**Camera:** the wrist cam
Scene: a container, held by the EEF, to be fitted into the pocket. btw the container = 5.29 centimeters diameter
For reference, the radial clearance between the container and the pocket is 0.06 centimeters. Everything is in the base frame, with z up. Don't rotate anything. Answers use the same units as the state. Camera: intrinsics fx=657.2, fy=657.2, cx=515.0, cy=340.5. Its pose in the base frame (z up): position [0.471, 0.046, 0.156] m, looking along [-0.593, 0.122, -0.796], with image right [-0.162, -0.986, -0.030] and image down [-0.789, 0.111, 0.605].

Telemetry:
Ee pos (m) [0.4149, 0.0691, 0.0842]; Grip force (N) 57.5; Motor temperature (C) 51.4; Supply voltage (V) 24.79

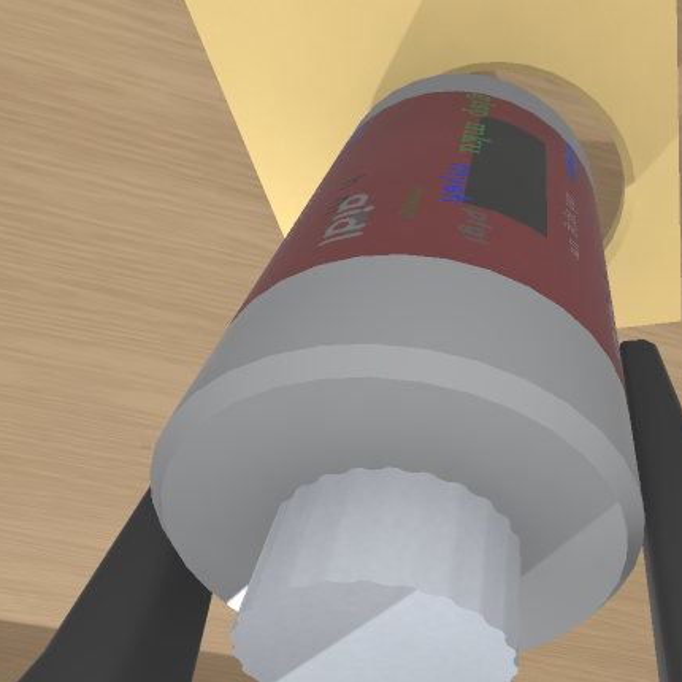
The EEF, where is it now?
[0.4149, 0.0691, 0.0842]
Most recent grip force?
57.5 N
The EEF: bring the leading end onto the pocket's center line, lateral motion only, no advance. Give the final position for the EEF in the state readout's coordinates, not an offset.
[0.4120, 0.0628, 0.0842]
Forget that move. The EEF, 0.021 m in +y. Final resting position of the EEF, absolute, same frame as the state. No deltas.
[0.4149, 0.0901, 0.0842]
